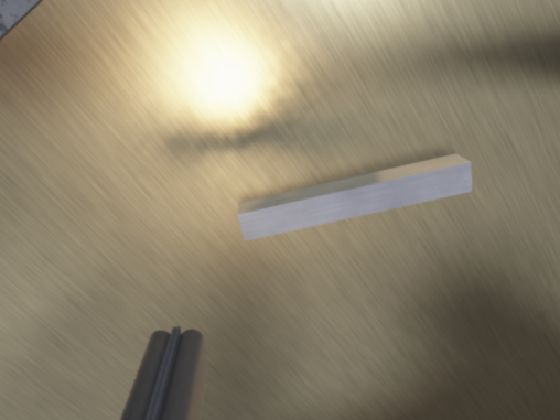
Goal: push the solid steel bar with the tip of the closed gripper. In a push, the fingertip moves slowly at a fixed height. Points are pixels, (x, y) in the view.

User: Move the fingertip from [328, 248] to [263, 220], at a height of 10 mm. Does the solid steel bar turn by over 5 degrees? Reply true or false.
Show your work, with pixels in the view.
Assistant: In the view, it goes mostly left.
The center of mass is at [350, 197].
The push's line passes below the center of mass.
Pushing left, below the center of mass, turns it clockwise.
Answer: true
